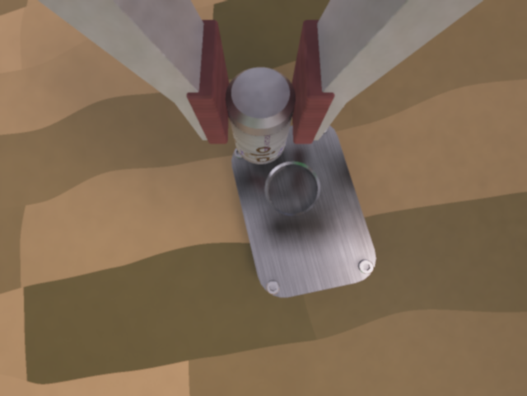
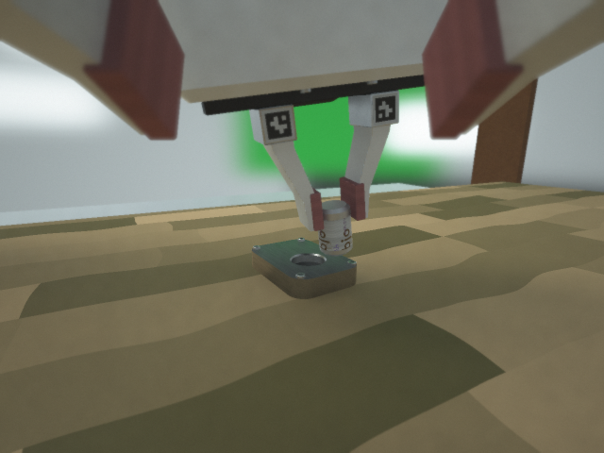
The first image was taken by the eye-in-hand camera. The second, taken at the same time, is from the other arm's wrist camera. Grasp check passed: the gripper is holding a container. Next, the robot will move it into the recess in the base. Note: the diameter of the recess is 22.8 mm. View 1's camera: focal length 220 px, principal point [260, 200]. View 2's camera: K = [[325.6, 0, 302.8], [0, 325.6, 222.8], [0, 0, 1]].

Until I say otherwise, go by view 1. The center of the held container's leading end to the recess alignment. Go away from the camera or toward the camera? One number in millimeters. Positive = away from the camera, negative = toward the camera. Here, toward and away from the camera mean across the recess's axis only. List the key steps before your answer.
View 1: leading end at [260, 142], recess at [292, 188]
View 2: leading end at [336, 249], recess at [308, 259]
Let g be the gap along the axis, d the offset away from view 1's camera, and s the offset to the right in view 1
s ≈ -7.2 mm
In view 1 it looks 20.2 mm out along the axis: 0.17 g + 0.96 d + 0.21 s = 20.2
In view 2 it looks 6.0 mm out along the axis: 0.94 g - 0.28 d - 0.2 s = 6.0
Solving: g = 11.0 mm, d = 20.7 mm
Answer: -20.7
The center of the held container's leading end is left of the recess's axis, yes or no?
yes
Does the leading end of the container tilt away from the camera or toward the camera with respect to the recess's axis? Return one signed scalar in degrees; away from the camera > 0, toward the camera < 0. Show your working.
Leading end at [260, 142]
30 mm back along its center line: [260, 93]
If it were straight, that would be at [244, 103]
The difference has a component of 5.1 px away from the camera
At about 3.21 px/mm, that's 5.1 / 3.21 = 1.6 mm
Its top leans asin(1.6 / 30) = 3° that way, so its leading end points toward the camera
Answer: -3
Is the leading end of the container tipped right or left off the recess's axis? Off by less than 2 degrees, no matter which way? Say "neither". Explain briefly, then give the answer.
Leading end at [260, 142]
30 mm back along its center line: [260, 93]
If it were straight, that would be at [244, 103]
The difference has a component of 18.7 px right
At about 3.52 px/mm, that's 18.7 / 3.52 = 5.3 mm
Its top leans asin(5.3 / 30) = 10° that way, so its leading end points left
Answer: left
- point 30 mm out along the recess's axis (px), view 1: [290, 172]
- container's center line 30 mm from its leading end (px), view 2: [332, 205]
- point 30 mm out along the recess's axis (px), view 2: [308, 216]
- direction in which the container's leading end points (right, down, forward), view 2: [0.11, 0.92, 0.38]
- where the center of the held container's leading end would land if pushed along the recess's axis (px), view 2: [335, 266]
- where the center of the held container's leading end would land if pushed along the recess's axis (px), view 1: [264, 151]
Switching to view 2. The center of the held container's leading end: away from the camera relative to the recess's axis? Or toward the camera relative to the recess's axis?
toward
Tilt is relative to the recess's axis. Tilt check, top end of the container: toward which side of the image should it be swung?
Right
